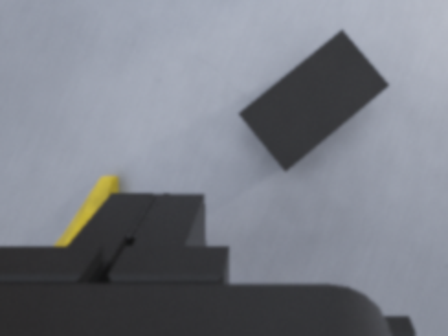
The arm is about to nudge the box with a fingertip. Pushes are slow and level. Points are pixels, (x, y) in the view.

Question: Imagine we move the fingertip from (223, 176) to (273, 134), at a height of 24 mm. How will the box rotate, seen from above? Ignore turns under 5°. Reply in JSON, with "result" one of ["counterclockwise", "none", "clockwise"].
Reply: {"result": "none"}
